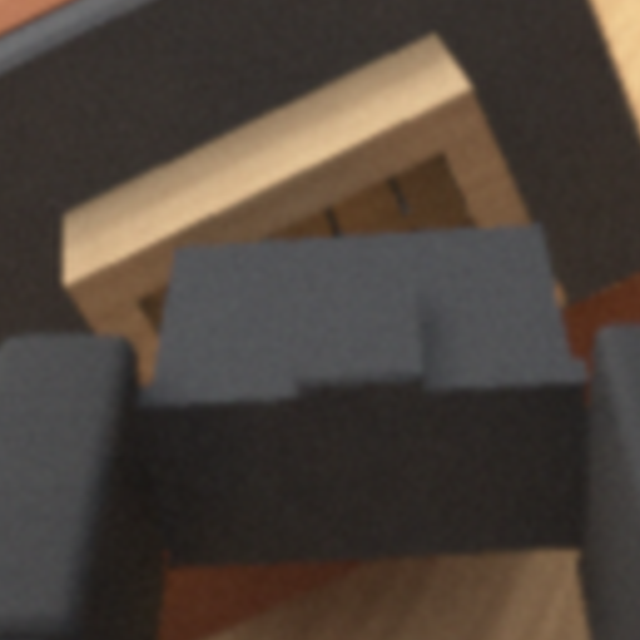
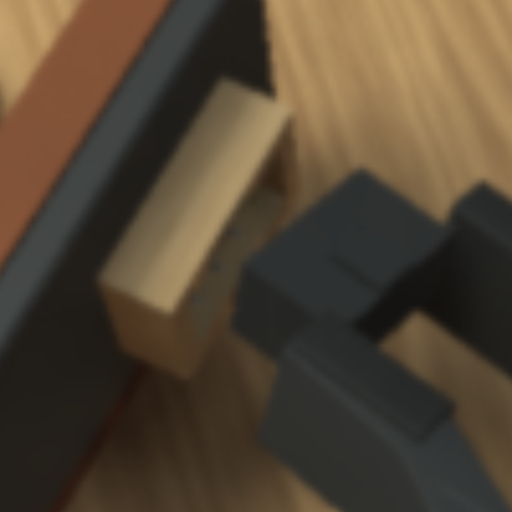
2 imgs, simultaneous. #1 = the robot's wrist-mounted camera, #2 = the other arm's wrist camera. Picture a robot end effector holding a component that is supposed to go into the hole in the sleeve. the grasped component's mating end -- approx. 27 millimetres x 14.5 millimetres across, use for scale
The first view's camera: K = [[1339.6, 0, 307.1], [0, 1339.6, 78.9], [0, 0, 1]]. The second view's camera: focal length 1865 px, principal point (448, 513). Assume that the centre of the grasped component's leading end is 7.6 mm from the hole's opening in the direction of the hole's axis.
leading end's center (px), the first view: (363, 310)
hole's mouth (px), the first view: (325, 294)
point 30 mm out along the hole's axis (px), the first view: (410, 557)
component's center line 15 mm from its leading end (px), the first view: (367, 453)
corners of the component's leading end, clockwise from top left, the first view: (175, 245), (539, 221), (541, 372), (201, 391)
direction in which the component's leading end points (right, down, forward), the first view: [0.02, -0.49, 0.87]
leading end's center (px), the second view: (294, 245)
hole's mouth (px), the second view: (239, 247)
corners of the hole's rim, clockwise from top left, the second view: (280, 146), (287, 197), (199, 346), (188, 302)
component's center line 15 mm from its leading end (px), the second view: (375, 305)
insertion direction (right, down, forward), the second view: [-0.90, -0.42, 0.13]
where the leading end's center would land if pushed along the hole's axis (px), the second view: (247, 224)
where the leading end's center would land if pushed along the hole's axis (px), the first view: (344, 258)
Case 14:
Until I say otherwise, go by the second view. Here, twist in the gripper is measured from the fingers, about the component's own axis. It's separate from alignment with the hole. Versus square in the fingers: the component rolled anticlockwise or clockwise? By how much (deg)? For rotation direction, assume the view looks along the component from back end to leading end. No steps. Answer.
anticlockwise, 3°
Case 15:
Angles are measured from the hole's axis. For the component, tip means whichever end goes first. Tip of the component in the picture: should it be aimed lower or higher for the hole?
lower
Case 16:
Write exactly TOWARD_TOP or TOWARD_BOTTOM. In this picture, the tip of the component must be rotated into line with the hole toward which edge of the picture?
TOWARD_BOTTOM
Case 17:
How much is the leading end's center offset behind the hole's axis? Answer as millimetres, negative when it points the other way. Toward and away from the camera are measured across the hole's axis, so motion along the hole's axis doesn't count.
-1.1
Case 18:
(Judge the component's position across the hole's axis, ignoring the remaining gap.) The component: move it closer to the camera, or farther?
Farther
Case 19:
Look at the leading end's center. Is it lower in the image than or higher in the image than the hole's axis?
higher
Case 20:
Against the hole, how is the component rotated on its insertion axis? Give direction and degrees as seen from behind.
Clockwise 19°
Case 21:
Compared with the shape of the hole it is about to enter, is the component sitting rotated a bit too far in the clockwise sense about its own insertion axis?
Yes
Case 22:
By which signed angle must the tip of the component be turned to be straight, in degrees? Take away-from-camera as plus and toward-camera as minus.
-4°
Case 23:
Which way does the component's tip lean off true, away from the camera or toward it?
Away
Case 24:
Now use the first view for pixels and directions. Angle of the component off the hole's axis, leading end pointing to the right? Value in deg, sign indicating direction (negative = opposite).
+12
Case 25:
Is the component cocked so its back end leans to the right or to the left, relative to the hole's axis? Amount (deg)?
left, 12°
